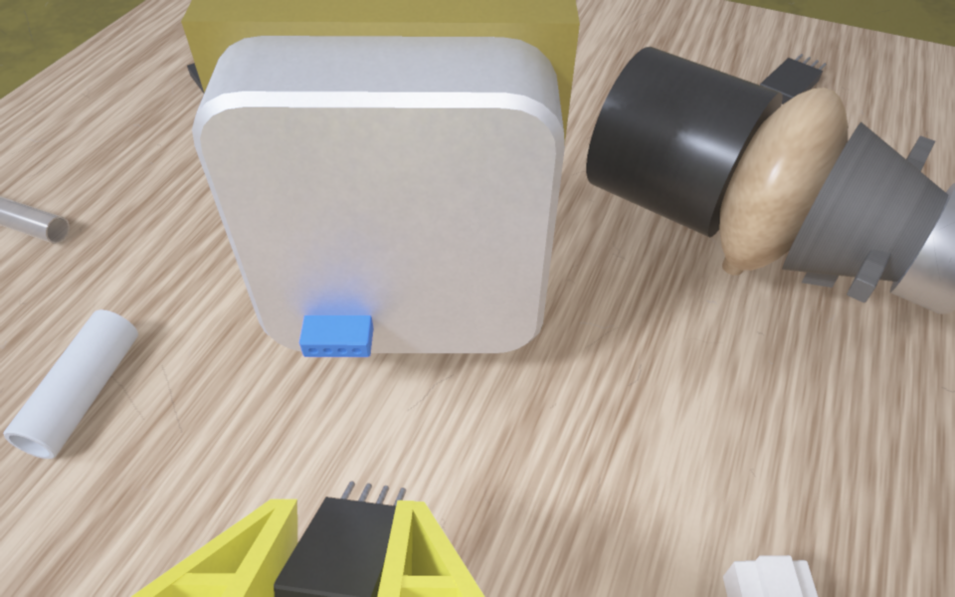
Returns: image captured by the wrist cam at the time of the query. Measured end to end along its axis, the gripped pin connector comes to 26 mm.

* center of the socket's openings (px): (335, 351)
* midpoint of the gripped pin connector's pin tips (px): (377, 487)
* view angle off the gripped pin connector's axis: 34°
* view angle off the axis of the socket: 55°
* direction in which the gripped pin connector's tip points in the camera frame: [0.12, -0.27, 0.96]
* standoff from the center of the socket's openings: 28 mm
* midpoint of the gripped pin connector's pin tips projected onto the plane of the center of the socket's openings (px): (391, 336)
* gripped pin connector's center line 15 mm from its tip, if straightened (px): (367, 592)
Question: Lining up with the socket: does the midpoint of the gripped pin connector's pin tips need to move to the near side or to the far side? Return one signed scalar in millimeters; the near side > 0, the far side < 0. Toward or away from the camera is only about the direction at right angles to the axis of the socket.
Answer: -6
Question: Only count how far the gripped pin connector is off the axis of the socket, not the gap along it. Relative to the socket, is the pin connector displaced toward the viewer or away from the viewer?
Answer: Toward the viewer
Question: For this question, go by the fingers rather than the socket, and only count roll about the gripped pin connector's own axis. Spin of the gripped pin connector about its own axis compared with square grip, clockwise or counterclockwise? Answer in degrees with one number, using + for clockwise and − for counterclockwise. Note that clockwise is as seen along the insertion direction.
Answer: 2
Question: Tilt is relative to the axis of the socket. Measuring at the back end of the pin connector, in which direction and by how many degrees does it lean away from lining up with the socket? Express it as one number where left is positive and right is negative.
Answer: +13°
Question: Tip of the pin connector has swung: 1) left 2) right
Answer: 2
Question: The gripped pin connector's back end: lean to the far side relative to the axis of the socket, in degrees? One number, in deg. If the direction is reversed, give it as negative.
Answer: -33
